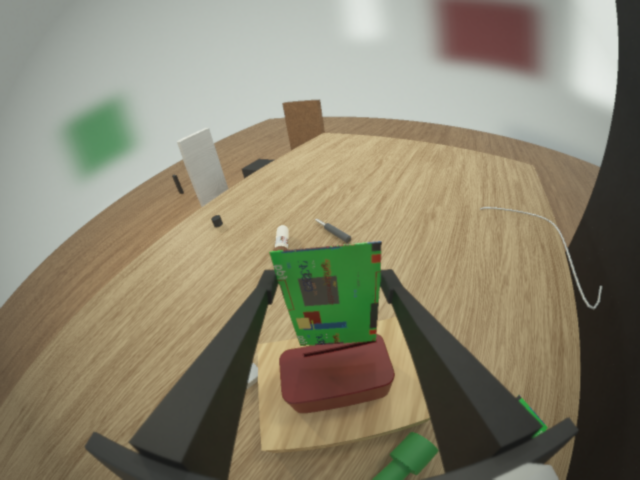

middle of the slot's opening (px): [339, 348]
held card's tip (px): [337, 343]
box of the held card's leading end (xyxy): [302, 339, 374, 346]
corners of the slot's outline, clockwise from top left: [303, 353], [375, 338], [376, 341], [303, 356]
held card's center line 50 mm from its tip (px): [331, 297]
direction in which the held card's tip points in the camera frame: [0.12, 0.81, 0.57]
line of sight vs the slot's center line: 26°
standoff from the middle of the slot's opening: 12.7 mm
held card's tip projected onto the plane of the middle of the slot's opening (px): [339, 351]

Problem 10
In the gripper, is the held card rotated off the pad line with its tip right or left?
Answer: right

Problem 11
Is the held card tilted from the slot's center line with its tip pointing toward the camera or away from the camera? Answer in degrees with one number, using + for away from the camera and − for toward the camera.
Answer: -4

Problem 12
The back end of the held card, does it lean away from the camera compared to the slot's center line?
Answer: yes

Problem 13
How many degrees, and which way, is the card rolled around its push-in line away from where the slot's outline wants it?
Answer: 8° clockwise.

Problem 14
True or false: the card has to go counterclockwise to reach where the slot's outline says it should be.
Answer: True.
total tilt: 4°
